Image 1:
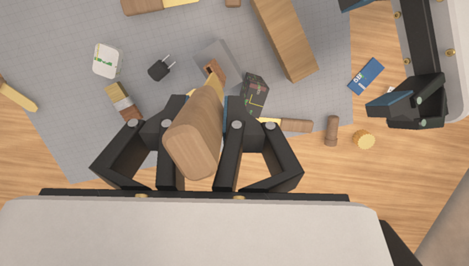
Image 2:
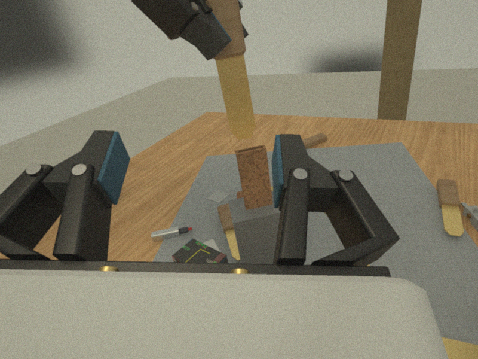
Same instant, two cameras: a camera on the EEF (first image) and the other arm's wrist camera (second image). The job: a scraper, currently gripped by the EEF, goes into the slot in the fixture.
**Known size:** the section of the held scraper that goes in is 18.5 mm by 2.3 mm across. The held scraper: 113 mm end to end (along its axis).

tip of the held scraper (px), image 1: (218, 81)
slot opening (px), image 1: (213, 77)
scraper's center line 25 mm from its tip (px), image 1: (215, 89)
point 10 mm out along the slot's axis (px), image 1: (212, 79)
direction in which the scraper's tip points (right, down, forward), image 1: [0.01, -0.43, 0.90]
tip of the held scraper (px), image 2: (244, 138)
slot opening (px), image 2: (250, 149)
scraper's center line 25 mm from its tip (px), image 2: (238, 104)
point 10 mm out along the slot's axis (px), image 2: (248, 136)
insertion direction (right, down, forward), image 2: [0.15, 0.85, 0.50]
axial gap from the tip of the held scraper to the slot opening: 10.7 mm
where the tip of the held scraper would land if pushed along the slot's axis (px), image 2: (246, 151)
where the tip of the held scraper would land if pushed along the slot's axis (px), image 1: (219, 79)

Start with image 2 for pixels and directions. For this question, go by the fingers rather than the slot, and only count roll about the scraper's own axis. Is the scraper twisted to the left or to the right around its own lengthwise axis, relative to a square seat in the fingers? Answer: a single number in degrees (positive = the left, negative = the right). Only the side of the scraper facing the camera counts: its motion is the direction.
-25

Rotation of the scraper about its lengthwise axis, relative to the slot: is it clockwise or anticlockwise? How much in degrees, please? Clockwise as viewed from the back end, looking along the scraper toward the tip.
7 degrees clockwise

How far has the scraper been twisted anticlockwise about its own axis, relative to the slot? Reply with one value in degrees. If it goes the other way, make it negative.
-7

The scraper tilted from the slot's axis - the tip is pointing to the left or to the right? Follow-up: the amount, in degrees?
2 degrees right

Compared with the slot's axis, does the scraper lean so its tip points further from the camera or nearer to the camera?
nearer

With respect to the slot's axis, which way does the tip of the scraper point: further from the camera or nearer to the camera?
nearer

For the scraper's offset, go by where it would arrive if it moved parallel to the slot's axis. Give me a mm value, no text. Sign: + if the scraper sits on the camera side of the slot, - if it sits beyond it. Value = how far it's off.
3.7

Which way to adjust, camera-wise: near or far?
Far.
